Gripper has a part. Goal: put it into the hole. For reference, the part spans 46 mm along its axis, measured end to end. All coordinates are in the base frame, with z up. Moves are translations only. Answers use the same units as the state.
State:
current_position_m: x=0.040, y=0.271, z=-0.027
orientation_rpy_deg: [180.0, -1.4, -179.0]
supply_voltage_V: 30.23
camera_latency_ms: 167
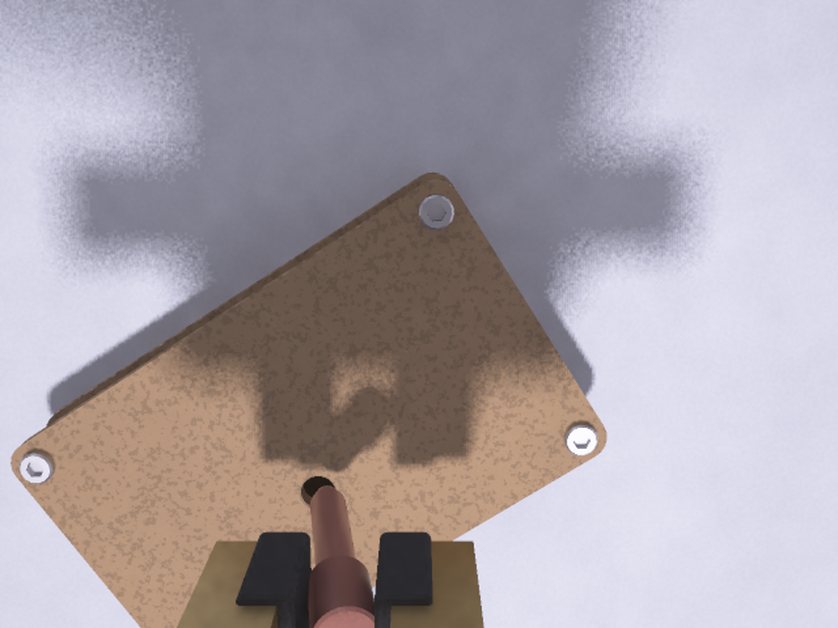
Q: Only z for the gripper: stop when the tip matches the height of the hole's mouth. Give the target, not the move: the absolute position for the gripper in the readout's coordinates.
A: x=0.040, y=0.271, z=-0.038
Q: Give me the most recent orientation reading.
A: [180.0, -1.4, -179.0]
